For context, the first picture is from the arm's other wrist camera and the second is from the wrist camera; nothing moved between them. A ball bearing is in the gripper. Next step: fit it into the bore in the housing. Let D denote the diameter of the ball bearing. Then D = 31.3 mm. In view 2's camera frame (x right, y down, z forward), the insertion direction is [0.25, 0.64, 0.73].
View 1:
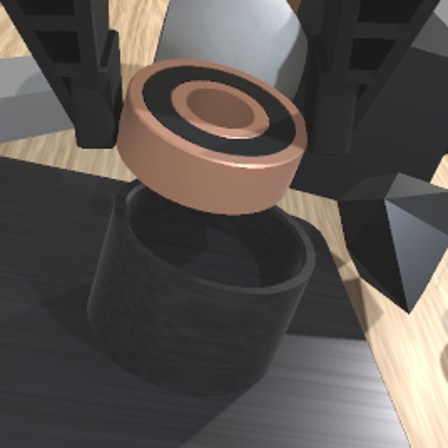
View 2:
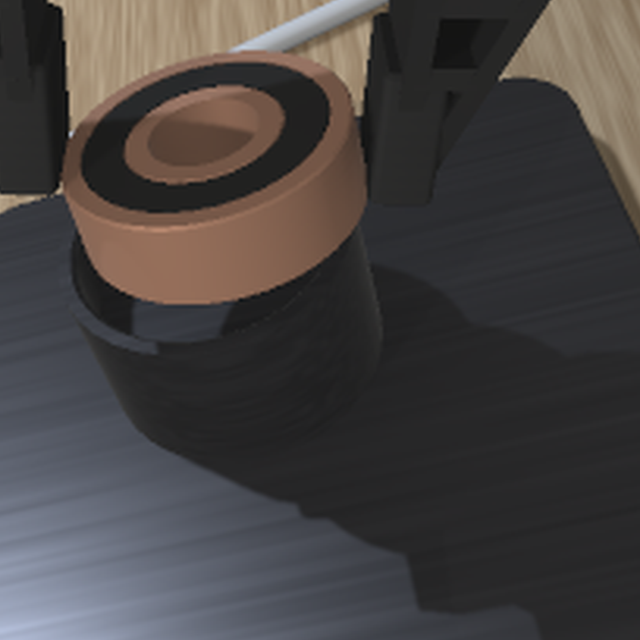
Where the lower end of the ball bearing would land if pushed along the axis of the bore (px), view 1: (189, 201)
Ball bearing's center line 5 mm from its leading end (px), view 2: (213, 168)
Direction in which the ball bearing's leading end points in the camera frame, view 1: [-0.27, 0.76, 0.60]
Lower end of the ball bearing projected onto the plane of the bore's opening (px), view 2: (244, 264)
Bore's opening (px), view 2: (202, 231)
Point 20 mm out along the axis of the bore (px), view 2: (155, 106)
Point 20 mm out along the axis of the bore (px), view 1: (252, 125)
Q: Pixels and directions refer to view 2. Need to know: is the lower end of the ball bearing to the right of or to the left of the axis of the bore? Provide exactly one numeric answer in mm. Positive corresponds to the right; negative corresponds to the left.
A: 3.3
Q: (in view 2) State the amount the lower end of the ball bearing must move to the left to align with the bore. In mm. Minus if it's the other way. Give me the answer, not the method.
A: 3.3
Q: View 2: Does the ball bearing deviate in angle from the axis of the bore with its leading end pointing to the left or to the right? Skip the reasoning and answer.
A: Left
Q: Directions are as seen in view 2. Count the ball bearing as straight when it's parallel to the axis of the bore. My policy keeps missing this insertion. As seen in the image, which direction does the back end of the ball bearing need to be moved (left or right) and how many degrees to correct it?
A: Left, 2.6 degrees
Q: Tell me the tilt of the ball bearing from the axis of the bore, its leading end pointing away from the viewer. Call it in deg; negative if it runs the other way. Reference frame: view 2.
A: -7.6
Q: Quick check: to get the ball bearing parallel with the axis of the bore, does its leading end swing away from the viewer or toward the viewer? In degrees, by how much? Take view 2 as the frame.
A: 7.6° away
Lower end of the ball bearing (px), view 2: (224, 205)
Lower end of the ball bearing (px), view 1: (204, 154)
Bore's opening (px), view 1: (216, 227)
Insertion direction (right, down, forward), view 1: [-0.28, 0.83, 0.48]
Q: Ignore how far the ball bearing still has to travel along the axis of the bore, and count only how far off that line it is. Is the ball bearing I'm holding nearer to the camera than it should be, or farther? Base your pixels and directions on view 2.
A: It's nearer than it should be.
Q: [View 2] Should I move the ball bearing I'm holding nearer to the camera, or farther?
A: I should move it farther.
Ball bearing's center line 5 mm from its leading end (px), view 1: (212, 131)
